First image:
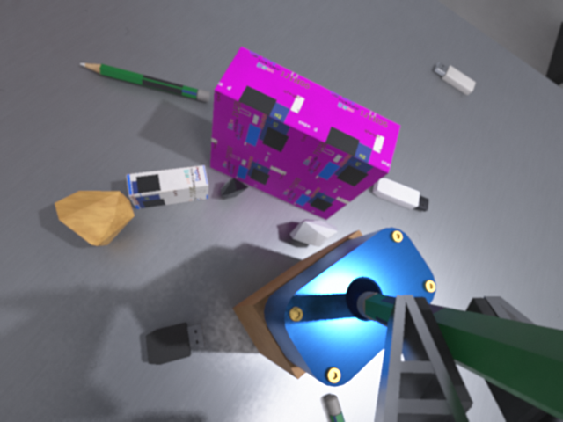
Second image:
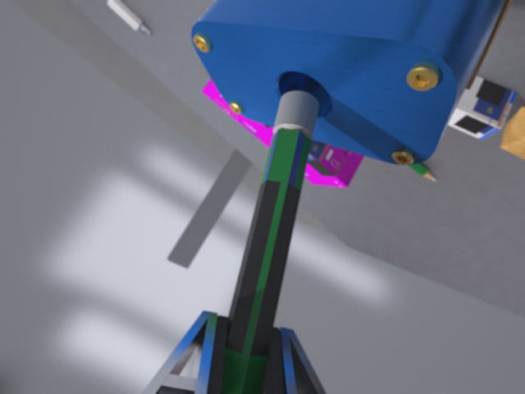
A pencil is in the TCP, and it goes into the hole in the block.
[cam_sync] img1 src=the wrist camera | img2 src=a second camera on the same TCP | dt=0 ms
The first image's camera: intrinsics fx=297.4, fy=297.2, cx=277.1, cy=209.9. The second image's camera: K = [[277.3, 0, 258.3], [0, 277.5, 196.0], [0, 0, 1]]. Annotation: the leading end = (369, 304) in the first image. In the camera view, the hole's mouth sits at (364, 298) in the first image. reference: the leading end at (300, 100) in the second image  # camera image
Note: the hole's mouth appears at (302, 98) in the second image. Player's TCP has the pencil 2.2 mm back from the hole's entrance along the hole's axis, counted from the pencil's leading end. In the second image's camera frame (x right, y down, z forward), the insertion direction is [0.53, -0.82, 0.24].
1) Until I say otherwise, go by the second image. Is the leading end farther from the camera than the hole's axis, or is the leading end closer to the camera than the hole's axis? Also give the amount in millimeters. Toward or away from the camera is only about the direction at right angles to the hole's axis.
closer, 2.1 mm
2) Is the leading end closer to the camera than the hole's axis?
yes
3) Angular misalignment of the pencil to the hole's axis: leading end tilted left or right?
left
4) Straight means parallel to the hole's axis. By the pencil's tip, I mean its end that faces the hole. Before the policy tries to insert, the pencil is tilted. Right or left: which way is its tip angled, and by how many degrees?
Left, 18 degrees
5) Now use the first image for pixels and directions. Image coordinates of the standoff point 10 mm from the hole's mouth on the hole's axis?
(381, 299)
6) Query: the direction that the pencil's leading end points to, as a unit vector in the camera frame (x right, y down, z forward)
[0.04, 0.22, 0.98]
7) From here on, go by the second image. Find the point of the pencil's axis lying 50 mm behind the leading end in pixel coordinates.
(248, 329)
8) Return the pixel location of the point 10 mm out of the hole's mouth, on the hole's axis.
(281, 129)
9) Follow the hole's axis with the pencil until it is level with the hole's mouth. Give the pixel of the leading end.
(305, 93)
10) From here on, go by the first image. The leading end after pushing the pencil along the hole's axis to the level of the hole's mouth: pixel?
(365, 304)
